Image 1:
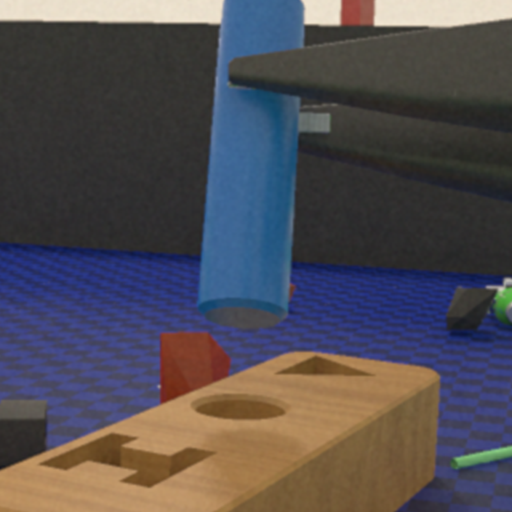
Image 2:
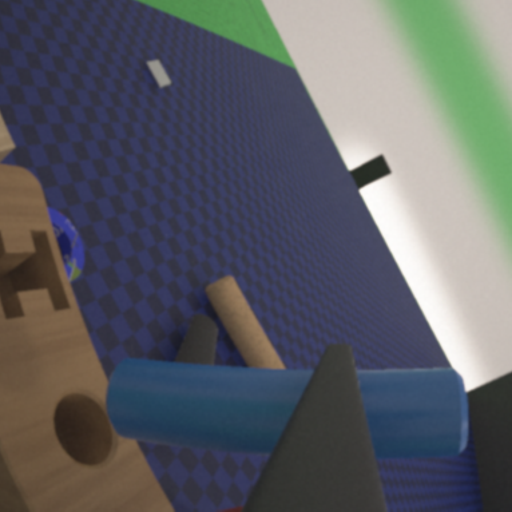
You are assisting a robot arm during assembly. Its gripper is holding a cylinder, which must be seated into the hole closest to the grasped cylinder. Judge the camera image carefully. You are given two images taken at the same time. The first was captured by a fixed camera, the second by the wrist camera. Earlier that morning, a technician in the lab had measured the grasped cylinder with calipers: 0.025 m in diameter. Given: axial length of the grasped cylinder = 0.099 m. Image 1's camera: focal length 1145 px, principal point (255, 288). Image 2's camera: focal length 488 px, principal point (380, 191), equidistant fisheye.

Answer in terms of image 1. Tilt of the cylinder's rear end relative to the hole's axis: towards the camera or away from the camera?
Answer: away

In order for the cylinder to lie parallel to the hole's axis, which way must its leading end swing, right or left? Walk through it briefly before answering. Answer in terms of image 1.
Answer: Leading end at (242, 318)
50 mm back along its center line: (253, 152)
If it were straight, that would be at (247, 135)
The difference has a component of 6.7 px right
At about 3.59 px/mm, that's 6.7 / 3.59 = 1.9 mm
Its rear end leans asin(1.9 / 50) = 2° that way, so its leading end points left
So: right

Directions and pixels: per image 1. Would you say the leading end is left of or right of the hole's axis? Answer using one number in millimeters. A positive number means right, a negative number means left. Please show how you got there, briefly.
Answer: Leading end at (242, 318), hole at (240, 406)
Gap along the axis ≈ 26.6 mm
Pushed straight in, it lands at (239, 411)
Its miss has a component of 1.3 px left
Scale that way ≈ 3.55 px/mm
Offset = 1.3 / 3.55 = 0.4 mm
So: -0.4

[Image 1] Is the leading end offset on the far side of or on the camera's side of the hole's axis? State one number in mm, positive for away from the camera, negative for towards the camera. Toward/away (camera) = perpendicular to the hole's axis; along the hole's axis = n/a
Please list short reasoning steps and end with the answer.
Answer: Image 1: leading end at (242, 318), hole at (240, 406)
Image 2: leading end at (123, 397), hole at (86, 428)
Let g be the gap along the axis, d the offset away from image 1's camera, and s the offset to the right in image 1
s ≈ -0.4 mm
In image 1 it looks 24.1 mm out along the axis: 0.97 g + 0.26 d = 24.1
In image 2 it looks -5.3 mm across the axis (down is positive): 0.84 d + 0.54 s = -5.3
Solving: g = 26.5 mm, d = -6.1 mm
So: -6.1
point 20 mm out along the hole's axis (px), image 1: (242, 337)
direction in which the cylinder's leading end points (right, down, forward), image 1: [-0.06, 0.95, -0.30]
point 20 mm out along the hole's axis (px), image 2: (122, 416)
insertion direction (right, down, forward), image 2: [-0.88, 0.45, 0.13]
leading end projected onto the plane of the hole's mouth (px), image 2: (74, 415)

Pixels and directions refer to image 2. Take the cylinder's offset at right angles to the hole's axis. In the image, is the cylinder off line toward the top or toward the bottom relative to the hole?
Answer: Toward the top

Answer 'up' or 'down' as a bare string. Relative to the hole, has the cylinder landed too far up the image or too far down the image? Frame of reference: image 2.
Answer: up
